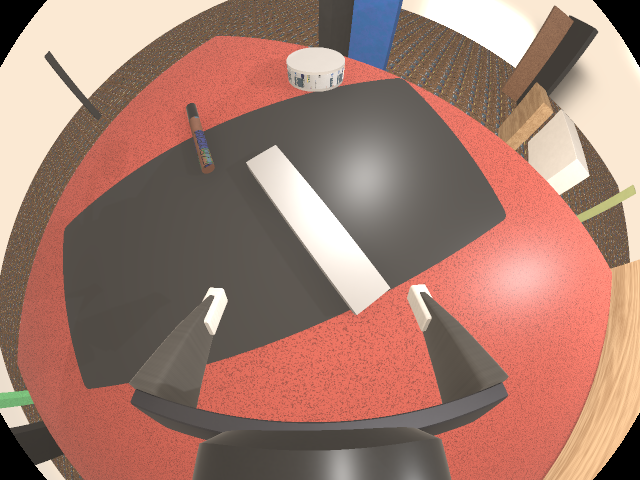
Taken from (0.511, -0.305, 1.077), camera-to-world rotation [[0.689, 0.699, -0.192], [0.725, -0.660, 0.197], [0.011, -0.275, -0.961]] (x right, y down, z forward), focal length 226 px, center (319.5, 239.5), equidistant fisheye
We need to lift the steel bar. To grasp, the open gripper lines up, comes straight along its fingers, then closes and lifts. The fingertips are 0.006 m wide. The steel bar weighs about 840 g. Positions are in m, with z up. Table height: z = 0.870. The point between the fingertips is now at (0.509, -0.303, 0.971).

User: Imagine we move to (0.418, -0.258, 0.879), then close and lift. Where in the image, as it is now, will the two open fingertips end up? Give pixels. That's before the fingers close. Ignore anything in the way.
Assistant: (243, 199) and (332, 196)

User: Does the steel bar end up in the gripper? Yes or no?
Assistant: No
